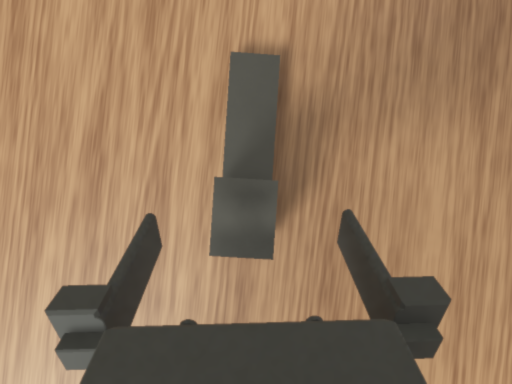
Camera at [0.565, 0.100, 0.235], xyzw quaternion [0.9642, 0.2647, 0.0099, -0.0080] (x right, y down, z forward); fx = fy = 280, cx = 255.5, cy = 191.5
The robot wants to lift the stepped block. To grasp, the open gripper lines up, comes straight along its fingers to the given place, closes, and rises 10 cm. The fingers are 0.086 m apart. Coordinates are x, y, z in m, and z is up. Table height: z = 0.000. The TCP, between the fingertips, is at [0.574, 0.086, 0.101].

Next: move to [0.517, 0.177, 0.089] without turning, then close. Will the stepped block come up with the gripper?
No.
